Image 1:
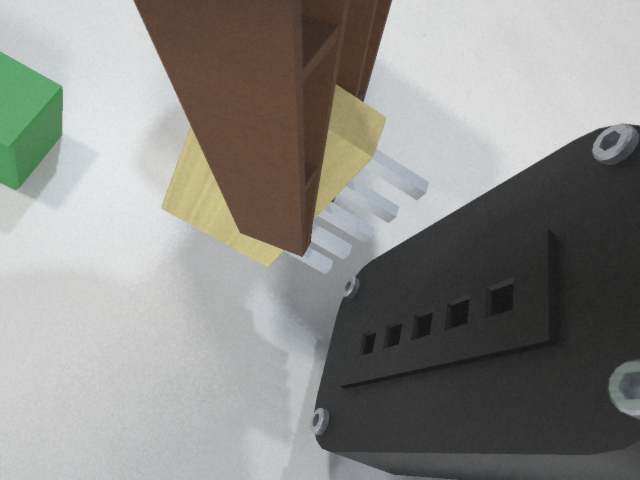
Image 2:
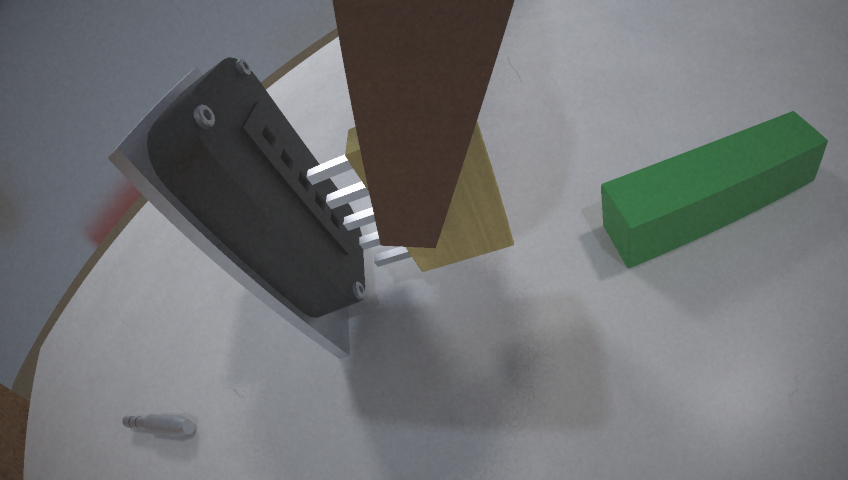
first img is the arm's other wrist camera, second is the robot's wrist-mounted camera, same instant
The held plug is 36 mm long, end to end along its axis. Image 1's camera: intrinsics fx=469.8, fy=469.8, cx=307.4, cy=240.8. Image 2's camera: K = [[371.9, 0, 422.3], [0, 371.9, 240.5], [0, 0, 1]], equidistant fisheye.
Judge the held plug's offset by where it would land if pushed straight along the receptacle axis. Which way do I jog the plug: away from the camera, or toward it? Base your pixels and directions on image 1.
toward
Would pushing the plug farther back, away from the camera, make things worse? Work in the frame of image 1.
Yes
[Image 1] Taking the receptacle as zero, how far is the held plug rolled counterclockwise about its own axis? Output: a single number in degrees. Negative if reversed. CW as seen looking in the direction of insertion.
3.0
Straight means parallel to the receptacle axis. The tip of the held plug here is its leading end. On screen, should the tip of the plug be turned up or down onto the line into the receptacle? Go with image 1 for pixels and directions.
up
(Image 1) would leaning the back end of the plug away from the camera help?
no
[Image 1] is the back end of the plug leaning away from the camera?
yes
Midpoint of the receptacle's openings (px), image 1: (422, 324)
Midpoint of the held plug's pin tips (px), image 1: (369, 235)
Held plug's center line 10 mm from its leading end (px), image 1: (323, 208)
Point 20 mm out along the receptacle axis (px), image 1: (315, 273)
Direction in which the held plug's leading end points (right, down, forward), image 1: [0.85, 0.49, 0.20]
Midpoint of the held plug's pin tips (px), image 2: (346, 224)
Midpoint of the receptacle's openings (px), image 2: (304, 181)
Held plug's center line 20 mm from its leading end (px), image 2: (425, 197)
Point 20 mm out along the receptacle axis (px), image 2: (369, 148)
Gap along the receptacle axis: 9.2 mm
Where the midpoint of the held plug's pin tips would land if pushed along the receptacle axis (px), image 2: (314, 238)
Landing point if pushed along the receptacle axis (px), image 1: (409, 256)
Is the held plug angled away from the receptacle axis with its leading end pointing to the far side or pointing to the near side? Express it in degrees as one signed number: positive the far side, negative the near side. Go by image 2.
3.1
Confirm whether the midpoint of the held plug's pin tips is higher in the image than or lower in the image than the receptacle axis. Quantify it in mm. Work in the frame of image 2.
14.4 mm lower
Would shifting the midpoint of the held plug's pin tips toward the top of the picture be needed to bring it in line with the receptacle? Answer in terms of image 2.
Yes
